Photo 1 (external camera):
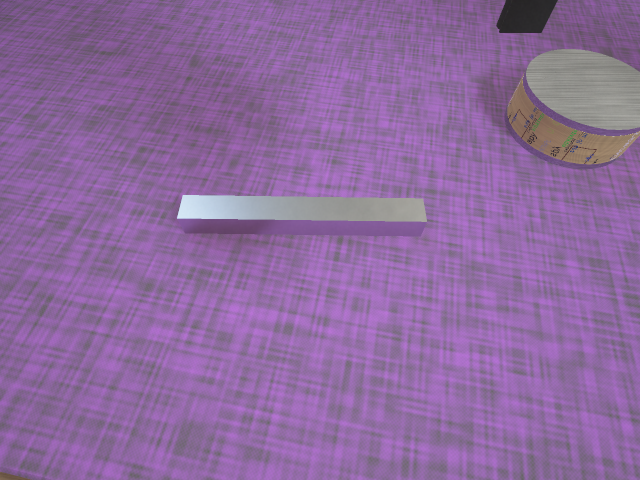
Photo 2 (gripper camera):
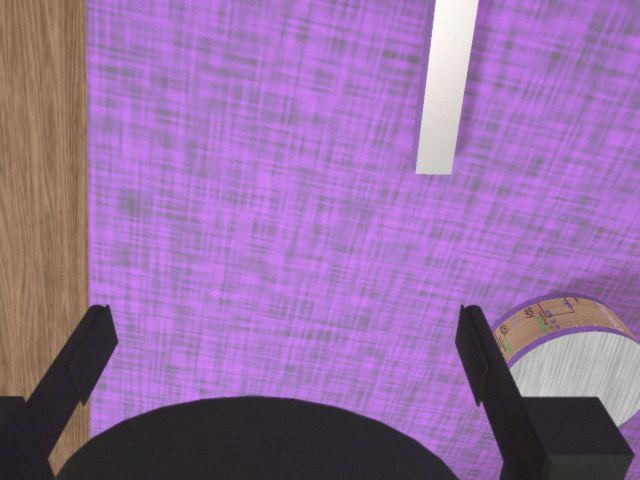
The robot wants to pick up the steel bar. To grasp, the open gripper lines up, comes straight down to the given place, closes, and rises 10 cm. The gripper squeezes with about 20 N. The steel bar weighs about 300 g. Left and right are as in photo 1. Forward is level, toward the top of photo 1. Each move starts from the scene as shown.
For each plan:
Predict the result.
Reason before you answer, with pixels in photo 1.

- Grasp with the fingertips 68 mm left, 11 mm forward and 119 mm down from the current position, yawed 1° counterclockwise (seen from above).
Open fingertips: (308, 220) and (310, 392)
Their height above the table: 9 mm
Way in: a finger hits the steel bar at (297, 214).
Answer: A finger hits the steel bar on the way in.

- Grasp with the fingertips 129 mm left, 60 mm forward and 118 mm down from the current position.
Open fingertips: (216, 157) and (192, 292)
Their height above the table: 10 mm
Way in: clear.
The fingers overlap it by 5 mm from their tips.
Width at the pads: 16 mm
Once gripped, the pads press on it head-on.
Weight: about 300 g
Center of mass: (303, 215), 57 mm horizontally from the middle of where it's gripped
The pads can hold that.
Answer: It's held firmly, and lifts cleanly.

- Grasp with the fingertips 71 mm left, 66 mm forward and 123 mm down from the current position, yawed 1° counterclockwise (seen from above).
Open fingertips: (305, 157) and (306, 287)
Their height above the table: 6 mm
Way in: clear.
The fingers overlap it by 10 mm from their tips.
Width at the pads: 16 mm
Once gripped, the pads press on it head-on.
Weight: about 300 g
Center of mass: (303, 215), 2 mm horizontally from the middle of where it's gripped
The pads can hold that.
Answer: It's held firmly, and lifts cleanly.

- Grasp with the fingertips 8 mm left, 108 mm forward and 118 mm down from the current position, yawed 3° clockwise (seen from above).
Open fingertips: (409, 219) and (398, 111)
Their height above the table: 10 mm
Way in: a finger hits the steel bar at (422, 215).
Answer: A finger hits the steel bar on the way in.

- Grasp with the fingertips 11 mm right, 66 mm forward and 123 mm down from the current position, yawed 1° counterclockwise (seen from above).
Open fingertips: (426, 157) and (457, 286)
Their height above the table: 6 mm
Way in: clear.
Between the pads: nothing. They close 5 mm to the side of it.
Answer: The fingers miss it, and close on air.

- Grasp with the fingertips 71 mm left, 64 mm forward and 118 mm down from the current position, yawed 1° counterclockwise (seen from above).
Open fingertips: (304, 154) and (304, 286)
Their height above the table: 10 mm
Way in: clear.
The fingers overlap it by 5 mm from their tips.
Width at the pads: 16 mm
Once gripped, the pads press on it head-on.
Weight: about 300 g
Center of mass: (303, 215), 1 mm horizontally from the middle of where it's gripped
The pads can hold that.
Answer: It's held firmly, and lifts cleanly.

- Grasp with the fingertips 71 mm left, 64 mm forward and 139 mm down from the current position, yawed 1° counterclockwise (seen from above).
Open fingertips: (305, 175) and (306, 301)
Their height above the table: -10 mm
Way in: a finger hits the table at (314, 165).
Answer: A finger hits the table on the way in.
